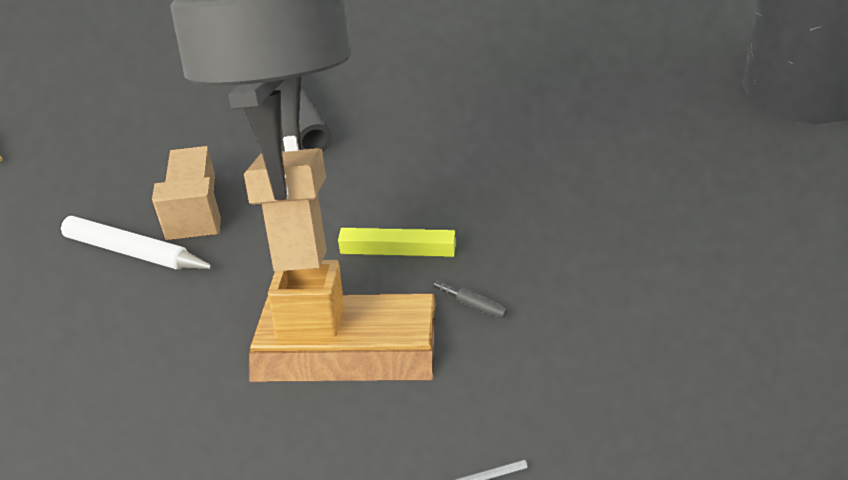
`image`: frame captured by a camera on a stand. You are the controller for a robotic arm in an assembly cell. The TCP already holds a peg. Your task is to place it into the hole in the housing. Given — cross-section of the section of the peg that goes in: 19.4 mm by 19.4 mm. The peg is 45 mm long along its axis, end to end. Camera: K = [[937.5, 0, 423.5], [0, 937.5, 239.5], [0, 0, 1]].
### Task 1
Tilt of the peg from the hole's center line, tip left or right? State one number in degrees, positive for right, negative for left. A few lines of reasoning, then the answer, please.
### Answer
Tip at [300, 260]
30 mm back along its center line: [289, 194]
If it were straight, that would be at [292, 199]
The difference has a component of 1.8 px left
At about 2.44 px/mm, that's 1.8 / 2.44 = 0.7 mm
Its tail end leans asin(0.7 / 30) = 1° that way, so its tip points right
=> 1
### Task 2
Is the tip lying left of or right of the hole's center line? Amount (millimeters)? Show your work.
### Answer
Tip at [300, 260], hole at [304, 276]
Gap along the axis ≈ 8.9 mm
Pushed straight in, it lands at [303, 278]
Its miss has a component of 1.0 px left
Scale that way ≈ 2.33 px/mm
Offset = 1.0 / 2.33 = 0.4 mm
=> Left, 0.4 mm
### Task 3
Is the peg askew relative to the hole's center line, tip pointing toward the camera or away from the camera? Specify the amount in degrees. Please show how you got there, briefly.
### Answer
Tip at [300, 260]
30 mm back along its center line: [289, 194]
If it were straight, that would be at [292, 199]
The difference has a component of 6.1 px away from the camera
At about 1.11 px/mm, that's 6.1 / 1.11 = 5.5 mm
Its tail end leans asin(5.5 / 30) = 11° that way, so its tip points toward the camera
=> Toward, 11°
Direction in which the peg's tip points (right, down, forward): [0.11, 0.93, 0.35]
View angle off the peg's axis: 69°
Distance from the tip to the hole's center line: 1.3 mm
